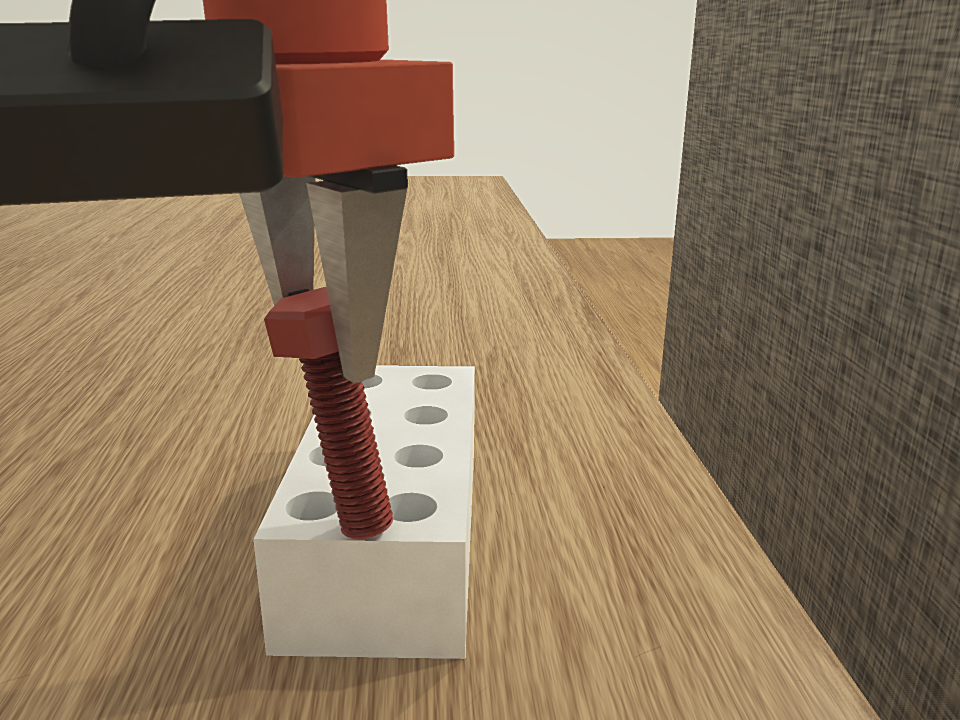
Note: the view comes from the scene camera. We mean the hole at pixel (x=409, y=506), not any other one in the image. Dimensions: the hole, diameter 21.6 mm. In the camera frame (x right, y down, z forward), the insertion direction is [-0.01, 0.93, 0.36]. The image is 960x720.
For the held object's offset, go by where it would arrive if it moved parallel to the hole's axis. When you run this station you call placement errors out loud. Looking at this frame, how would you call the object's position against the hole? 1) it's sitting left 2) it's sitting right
1

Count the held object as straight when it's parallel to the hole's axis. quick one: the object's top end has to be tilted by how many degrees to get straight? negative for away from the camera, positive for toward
+3°

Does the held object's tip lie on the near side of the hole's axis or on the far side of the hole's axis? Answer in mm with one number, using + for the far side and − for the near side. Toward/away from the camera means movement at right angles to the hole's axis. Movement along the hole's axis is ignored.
-14

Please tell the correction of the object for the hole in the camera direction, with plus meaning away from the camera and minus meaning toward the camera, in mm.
+14 mm

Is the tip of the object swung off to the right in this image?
Yes.

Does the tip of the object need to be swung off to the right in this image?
No.
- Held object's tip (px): (367, 525)
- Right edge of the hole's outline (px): (437, 505)
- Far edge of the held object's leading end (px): (368, 513)
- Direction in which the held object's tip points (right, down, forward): [0.16, 0.93, 0.33]
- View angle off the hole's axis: 59°
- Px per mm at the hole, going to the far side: 1.4
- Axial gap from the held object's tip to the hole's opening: 2 mm
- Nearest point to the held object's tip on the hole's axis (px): (409, 503)
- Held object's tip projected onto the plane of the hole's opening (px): (368, 529)
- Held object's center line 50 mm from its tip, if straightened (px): (361, 402)
